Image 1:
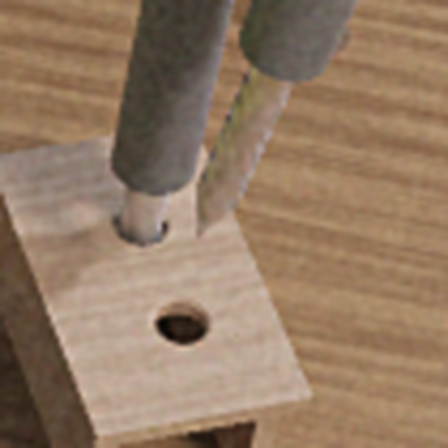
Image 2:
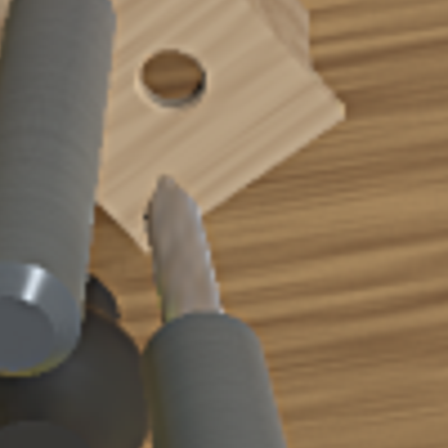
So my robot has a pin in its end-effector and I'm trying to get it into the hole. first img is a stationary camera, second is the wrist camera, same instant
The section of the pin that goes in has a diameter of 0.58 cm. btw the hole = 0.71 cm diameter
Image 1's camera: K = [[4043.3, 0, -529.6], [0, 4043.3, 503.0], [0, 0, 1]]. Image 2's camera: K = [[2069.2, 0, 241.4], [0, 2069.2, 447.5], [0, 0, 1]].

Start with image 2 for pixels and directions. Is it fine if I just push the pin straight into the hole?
Not yet. Tilt the pin's back end 7.1° to the left and 2.8° away from the viewer, pivoting on its tip. Move the pin 1.2 mm toward the viewer. Then slide it straight in.
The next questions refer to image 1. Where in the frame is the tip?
(199, 234)
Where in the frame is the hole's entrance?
(181, 321)
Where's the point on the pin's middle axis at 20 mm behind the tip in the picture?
(244, 134)
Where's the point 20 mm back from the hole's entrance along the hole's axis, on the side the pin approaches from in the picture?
(203, 224)
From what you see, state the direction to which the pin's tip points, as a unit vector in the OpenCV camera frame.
[-0.13, 0.56, 0.81]
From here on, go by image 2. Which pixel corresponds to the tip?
(164, 176)
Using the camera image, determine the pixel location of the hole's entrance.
(170, 81)
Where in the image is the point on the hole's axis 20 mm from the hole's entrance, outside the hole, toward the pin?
(164, 170)
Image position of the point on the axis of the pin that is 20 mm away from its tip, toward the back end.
(183, 272)
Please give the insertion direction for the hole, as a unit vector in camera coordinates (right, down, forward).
[0.00, -0.61, 0.79]
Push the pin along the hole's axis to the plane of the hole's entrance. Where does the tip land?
(170, 91)
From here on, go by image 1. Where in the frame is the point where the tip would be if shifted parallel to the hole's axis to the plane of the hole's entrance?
(177, 327)
